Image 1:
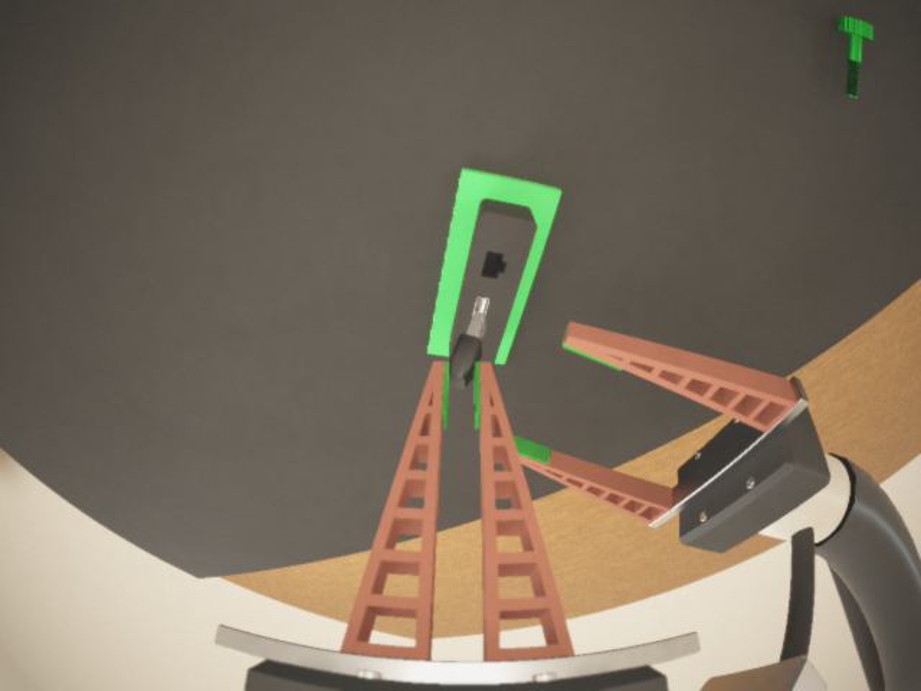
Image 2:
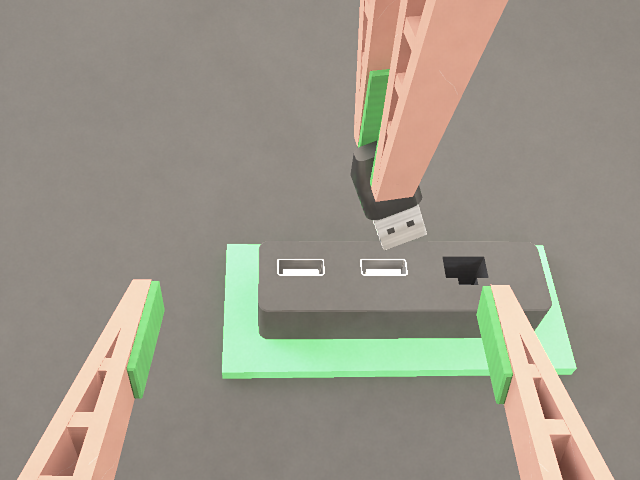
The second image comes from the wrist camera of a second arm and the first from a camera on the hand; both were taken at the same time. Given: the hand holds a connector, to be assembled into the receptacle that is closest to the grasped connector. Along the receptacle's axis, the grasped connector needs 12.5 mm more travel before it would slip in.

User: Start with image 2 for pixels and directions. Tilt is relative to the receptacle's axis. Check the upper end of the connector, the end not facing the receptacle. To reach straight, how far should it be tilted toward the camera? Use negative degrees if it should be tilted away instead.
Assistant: 8°
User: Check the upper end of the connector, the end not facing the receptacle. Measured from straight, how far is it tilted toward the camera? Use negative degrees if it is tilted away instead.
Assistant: -8°
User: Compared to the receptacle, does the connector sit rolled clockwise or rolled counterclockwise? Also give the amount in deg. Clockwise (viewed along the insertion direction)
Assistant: 10° counterclockwise
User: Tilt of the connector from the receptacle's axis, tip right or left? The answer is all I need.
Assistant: Right
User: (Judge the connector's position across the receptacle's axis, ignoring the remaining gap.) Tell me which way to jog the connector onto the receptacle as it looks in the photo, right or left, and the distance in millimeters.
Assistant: Left, 3.0 millimeters
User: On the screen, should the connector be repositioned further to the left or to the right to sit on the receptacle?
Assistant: It should be repositioned further to the left.
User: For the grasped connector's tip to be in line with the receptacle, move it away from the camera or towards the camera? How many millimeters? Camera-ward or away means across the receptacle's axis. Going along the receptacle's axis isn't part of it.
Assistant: 2.1 mm towards
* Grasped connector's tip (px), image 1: [480, 320]
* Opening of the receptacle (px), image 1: [480, 310]
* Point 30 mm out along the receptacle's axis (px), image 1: [482, 355]
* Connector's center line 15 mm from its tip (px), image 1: [468, 350]
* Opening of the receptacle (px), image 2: [383, 267]
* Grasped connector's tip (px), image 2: [403, 238]
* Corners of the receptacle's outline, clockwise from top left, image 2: [361, 259], [404, 260], [406, 274], [362, 274]
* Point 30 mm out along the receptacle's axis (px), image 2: [401, 200]
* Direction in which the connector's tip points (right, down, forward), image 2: [0.31, 0.72, 0.62]
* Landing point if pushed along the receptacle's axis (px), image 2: [395, 263]
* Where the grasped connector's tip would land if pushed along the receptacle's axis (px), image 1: [479, 303]
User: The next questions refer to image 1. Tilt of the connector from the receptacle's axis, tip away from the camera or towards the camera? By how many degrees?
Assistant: 18° towards
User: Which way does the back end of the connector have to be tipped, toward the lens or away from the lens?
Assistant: Toward the lens
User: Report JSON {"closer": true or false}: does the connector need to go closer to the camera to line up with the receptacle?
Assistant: {"closer": false}
